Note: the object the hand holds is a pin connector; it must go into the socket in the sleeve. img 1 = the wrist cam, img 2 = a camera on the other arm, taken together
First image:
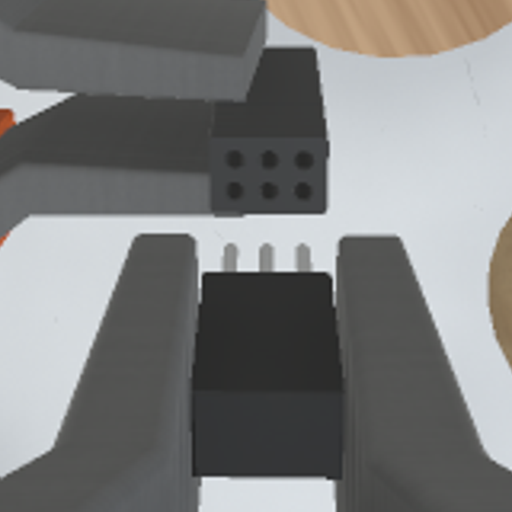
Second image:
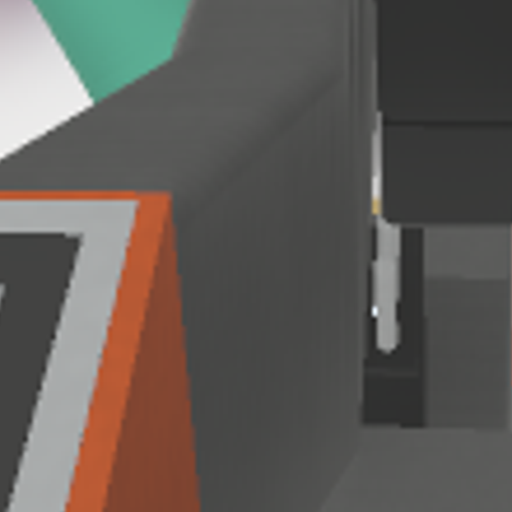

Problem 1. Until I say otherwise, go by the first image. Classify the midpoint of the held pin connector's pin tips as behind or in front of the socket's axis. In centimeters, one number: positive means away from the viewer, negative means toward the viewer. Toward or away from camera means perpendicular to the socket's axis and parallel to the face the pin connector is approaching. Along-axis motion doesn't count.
0.62
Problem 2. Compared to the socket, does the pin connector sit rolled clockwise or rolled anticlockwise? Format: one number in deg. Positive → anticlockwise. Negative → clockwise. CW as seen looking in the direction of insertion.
1
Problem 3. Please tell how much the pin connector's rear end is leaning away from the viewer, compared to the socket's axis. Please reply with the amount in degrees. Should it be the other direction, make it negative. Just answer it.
0
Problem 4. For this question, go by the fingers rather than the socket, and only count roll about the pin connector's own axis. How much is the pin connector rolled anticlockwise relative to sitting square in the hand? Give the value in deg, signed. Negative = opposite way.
0
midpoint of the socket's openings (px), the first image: (268,176)
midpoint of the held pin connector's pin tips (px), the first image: (266,265)
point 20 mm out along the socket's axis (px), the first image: (269,280)
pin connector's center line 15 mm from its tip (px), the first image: (267,357)
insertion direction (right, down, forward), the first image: [0.05, -0.35, 0.93]
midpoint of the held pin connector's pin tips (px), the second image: (360,220)
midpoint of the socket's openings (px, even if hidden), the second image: (450,145)
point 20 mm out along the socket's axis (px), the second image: (452,341)
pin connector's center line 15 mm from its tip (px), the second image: (367,361)
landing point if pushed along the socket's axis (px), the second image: (356,146)
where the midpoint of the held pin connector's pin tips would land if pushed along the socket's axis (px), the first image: (266,229)
